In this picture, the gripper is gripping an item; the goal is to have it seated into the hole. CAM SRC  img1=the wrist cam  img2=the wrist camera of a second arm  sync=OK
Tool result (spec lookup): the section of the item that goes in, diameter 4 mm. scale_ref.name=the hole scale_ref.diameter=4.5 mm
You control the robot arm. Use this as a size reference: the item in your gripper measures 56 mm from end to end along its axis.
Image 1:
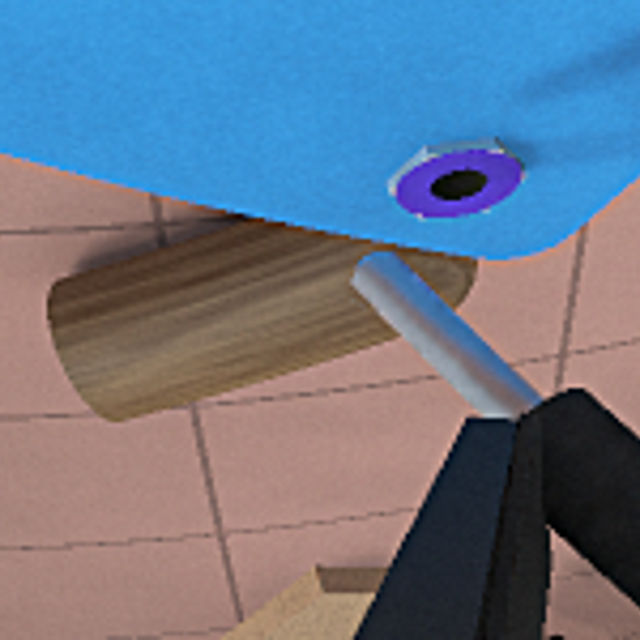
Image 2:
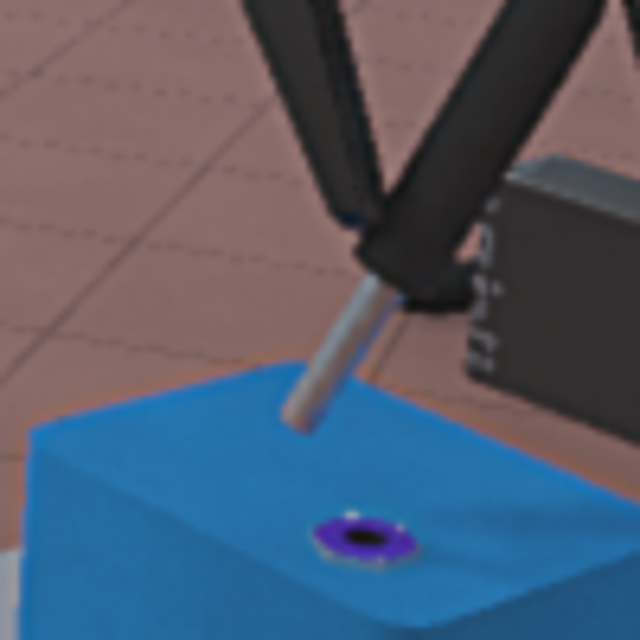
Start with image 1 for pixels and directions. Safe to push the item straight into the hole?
Not yet. Tilt the item's rear end 25° to the left, pivoting on its leading end. Move the item 8 mm to the right and 5 mm further from the camera. Then push it straight in.
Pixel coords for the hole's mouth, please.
[458, 184]
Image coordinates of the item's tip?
[369, 264]
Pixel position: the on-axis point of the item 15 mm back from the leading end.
[509, 403]
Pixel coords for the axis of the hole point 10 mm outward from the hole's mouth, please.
[492, 290]
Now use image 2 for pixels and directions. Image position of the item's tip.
[295, 426]
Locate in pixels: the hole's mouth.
[365, 538]
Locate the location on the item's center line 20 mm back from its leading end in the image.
[402, 256]
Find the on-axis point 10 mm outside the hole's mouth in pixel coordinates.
[376, 440]
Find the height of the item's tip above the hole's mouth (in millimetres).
8 mm
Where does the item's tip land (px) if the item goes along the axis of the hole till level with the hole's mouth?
[286, 507]
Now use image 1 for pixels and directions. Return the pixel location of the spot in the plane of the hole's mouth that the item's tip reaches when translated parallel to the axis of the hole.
[345, 172]
